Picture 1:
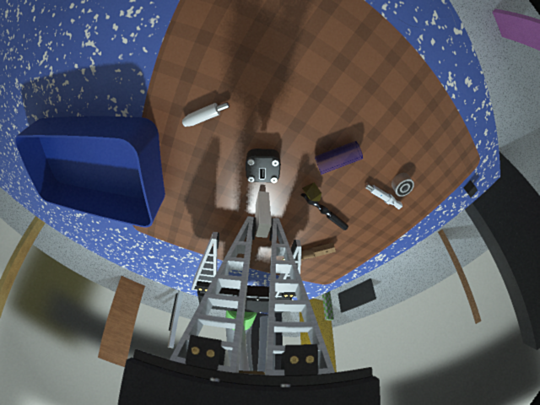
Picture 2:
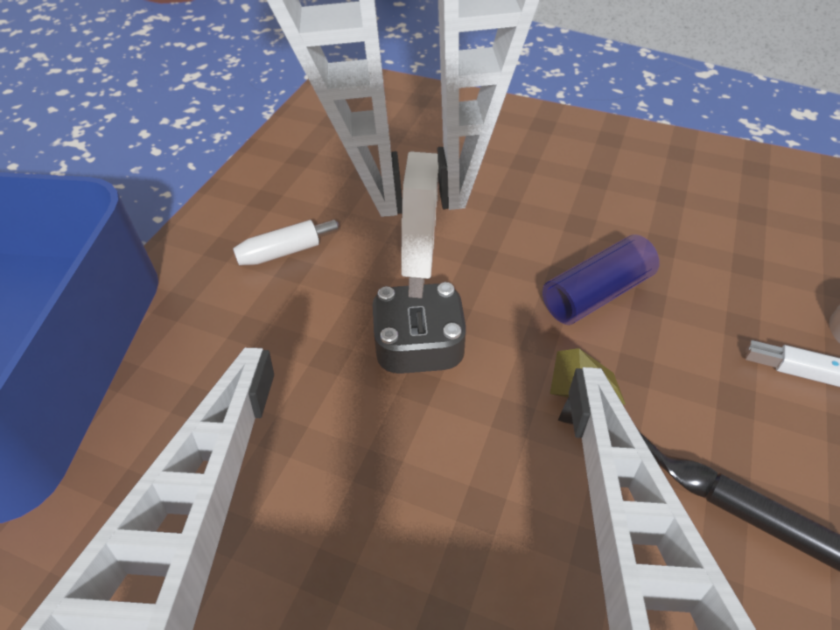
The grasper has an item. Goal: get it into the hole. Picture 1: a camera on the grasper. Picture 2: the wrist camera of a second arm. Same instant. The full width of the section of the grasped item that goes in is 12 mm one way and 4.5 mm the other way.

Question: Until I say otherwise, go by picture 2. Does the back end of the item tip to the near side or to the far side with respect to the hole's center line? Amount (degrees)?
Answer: 0°

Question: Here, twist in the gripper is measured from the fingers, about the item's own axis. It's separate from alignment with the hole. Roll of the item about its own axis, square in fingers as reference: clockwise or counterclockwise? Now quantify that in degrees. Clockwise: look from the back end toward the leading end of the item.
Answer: clockwise, 10°

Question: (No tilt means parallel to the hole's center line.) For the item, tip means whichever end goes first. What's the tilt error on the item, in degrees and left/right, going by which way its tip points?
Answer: 3° left

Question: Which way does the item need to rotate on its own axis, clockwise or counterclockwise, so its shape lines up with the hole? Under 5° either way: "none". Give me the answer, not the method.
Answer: counterclockwise

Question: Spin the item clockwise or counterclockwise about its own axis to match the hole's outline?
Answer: counterclockwise

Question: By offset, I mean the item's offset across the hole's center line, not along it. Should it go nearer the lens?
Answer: No

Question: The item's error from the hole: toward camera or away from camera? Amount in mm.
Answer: Toward camera, 2.0 mm.

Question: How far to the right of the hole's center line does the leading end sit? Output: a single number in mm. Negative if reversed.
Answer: 0.1
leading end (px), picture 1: (261, 189)
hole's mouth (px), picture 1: (262, 173)
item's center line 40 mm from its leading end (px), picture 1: (263, 223)
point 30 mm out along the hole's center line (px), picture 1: (261, 194)
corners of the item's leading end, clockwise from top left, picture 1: (260, 183), (265, 184), (262, 194), (258, 193)
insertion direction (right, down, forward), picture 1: [0.02, -0.70, 0.72]
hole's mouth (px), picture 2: (417, 320)
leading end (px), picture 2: (416, 284)
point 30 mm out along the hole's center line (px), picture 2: (416, 262)
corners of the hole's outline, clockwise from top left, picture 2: (408, 308), (423, 307), (426, 333), (411, 335)
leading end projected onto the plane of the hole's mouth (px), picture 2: (417, 325)
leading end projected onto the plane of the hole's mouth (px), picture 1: (262, 175)
